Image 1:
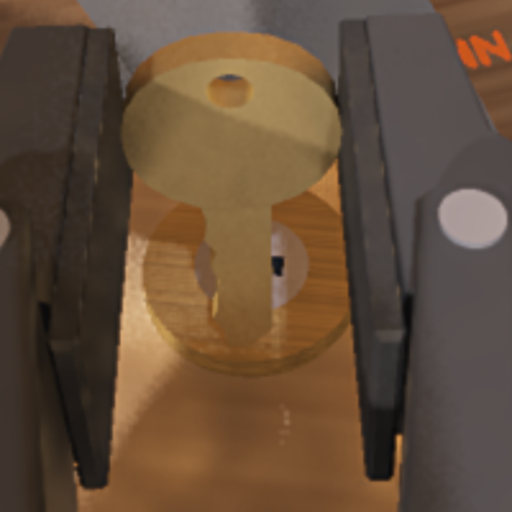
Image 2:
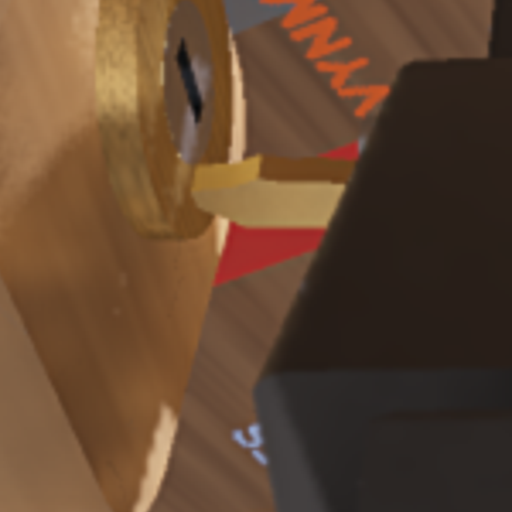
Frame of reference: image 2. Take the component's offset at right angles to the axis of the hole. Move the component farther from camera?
Yes

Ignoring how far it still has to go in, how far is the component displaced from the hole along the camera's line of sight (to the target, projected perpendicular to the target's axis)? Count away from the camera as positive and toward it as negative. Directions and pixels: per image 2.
-8.1 mm

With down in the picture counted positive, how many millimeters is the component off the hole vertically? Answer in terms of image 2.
8.0 mm
